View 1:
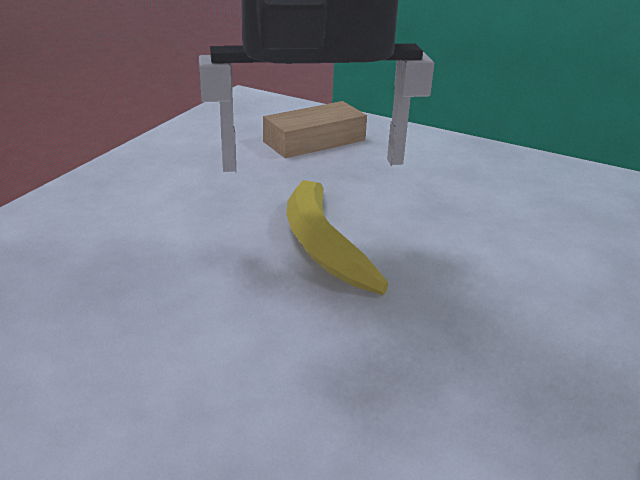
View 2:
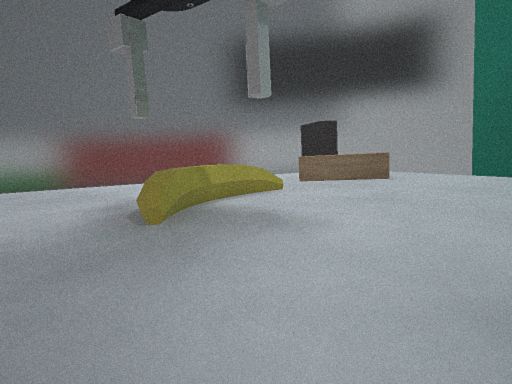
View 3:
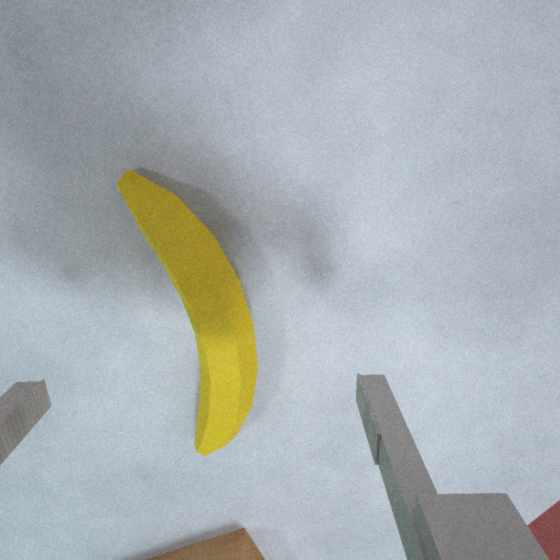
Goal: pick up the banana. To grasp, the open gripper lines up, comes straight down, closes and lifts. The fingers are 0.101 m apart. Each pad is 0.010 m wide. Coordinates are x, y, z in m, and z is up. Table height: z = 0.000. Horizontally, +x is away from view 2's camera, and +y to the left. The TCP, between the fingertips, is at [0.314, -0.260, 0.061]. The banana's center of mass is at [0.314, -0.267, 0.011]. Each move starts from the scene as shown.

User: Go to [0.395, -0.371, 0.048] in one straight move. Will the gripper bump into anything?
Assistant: No.

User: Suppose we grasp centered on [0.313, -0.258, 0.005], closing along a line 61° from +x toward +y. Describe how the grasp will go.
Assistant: It's held firmly, and lifts cleanly.

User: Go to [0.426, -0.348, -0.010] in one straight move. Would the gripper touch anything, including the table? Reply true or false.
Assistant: true
